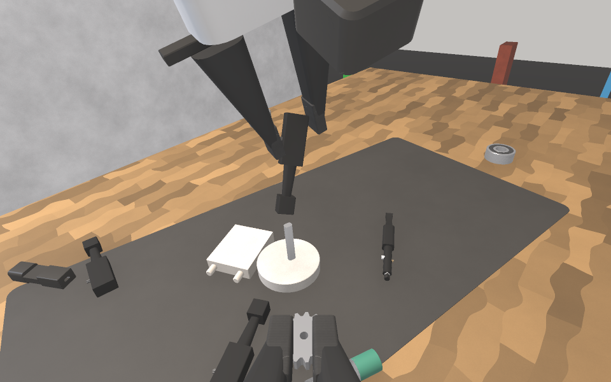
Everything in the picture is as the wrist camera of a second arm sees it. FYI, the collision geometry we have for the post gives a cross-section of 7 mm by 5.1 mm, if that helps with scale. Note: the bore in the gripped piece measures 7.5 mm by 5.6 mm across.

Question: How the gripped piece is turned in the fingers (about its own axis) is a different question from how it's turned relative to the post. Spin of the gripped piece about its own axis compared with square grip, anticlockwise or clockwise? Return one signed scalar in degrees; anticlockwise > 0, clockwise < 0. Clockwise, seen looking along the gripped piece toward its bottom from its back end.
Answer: -5

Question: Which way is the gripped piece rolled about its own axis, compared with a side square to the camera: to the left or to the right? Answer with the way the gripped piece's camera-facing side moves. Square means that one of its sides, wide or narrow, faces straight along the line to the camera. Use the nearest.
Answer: right

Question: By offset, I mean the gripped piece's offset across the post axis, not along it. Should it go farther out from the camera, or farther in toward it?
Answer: Farther out from the camera, 5.1 mm.

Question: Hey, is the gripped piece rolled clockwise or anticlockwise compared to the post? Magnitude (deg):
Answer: clockwise, 15°

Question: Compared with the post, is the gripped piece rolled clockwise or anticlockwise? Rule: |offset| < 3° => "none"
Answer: clockwise

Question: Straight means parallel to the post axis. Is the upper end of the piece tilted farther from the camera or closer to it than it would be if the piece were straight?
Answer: farther

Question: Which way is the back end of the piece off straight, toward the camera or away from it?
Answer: Away from the camera, by 23°.

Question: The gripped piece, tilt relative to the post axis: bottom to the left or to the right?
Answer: left

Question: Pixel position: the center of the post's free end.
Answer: (287, 224)

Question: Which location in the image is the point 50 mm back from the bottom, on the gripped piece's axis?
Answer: (292, 150)

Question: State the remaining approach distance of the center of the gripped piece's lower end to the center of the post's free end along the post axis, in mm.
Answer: 17.1 mm

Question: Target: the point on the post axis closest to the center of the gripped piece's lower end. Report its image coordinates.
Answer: (285, 208)

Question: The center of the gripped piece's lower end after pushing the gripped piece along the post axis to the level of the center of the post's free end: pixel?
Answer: (286, 229)
